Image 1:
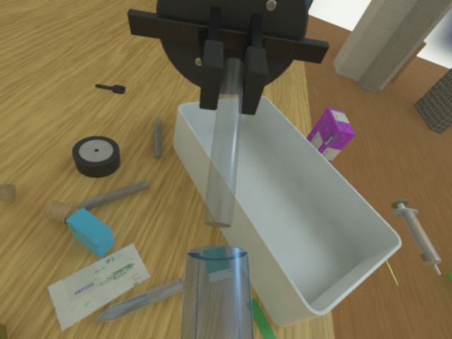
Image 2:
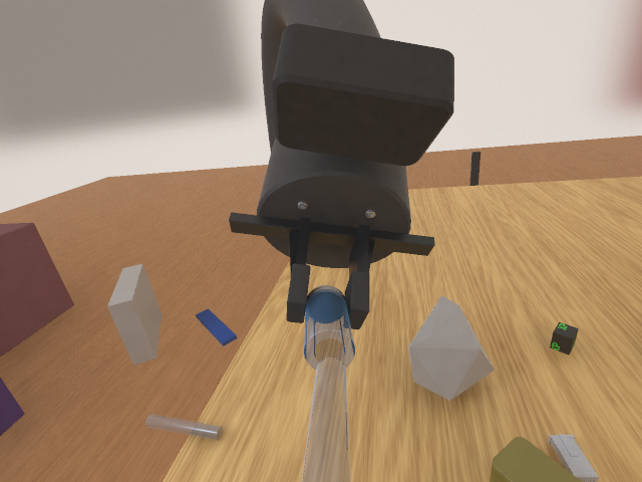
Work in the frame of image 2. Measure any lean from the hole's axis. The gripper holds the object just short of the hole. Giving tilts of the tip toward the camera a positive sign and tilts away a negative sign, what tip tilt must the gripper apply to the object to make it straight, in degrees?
+11°
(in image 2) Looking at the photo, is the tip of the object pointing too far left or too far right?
It's pointing too far right.
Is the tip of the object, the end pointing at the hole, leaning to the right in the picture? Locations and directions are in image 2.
Yes
